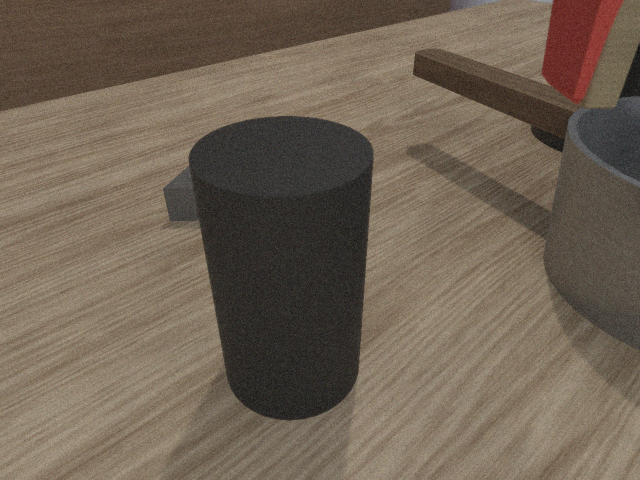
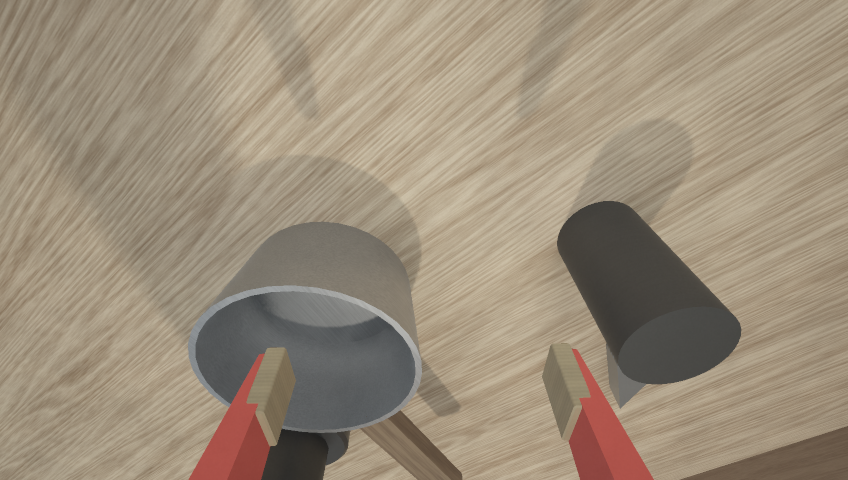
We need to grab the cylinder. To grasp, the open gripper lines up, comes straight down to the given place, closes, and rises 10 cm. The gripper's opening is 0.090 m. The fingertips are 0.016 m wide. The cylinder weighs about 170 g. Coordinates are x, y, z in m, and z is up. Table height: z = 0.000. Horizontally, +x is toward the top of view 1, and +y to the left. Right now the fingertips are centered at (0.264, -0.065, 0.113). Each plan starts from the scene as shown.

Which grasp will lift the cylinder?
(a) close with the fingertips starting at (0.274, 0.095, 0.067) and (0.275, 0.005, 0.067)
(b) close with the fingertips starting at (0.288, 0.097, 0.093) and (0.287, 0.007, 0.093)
(a)

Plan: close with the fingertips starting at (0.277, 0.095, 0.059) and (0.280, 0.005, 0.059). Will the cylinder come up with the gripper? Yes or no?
Yes

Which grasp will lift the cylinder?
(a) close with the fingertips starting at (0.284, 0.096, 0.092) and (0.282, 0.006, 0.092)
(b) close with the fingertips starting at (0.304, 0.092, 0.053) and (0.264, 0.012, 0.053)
(b)

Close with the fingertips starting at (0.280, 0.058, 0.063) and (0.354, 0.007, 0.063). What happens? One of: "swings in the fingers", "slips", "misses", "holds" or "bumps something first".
bumps something first

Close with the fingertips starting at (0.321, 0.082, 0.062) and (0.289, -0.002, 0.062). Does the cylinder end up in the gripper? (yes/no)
no

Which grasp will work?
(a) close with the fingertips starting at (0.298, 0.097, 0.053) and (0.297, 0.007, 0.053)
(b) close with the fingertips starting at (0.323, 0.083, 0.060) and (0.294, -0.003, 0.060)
(a)
